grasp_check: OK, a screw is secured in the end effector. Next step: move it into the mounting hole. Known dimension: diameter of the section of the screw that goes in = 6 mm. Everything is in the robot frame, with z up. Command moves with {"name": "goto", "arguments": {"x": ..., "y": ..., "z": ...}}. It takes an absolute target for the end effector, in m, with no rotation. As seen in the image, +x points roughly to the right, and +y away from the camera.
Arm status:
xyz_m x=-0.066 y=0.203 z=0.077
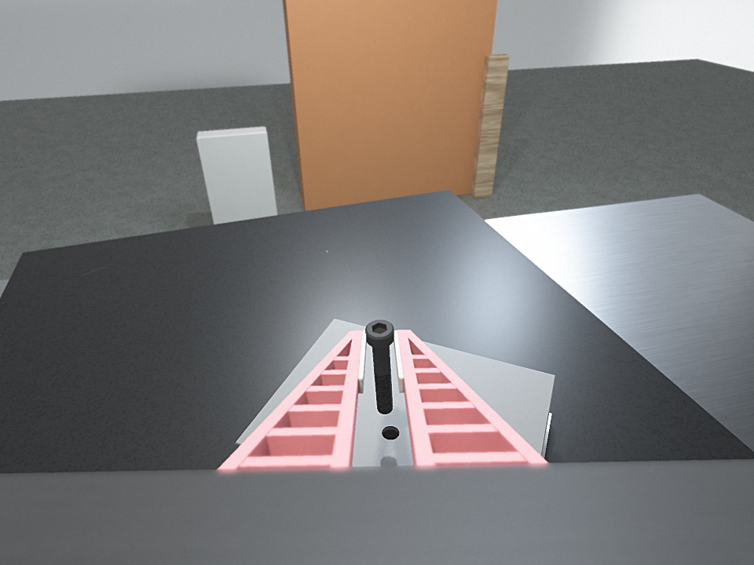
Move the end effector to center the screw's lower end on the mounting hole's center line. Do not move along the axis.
{"name": "goto", "arguments": {"x": -0.064, "y": 0.202, "z": 0.077}}
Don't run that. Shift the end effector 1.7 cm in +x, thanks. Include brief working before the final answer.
Now at x=-0.066 y=0.203 z=0.077
Move by x=0.017 y=0.000 z=0.000
x: -0.066 + 0.017 = -0.049
y: 0.203 + 0.000 = 0.203
z: 0.077 + 0.000 = 0.077
Final answer: {"name": "goto", "arguments": {"x": -0.049, "y": 0.203, "z": 0.077}}
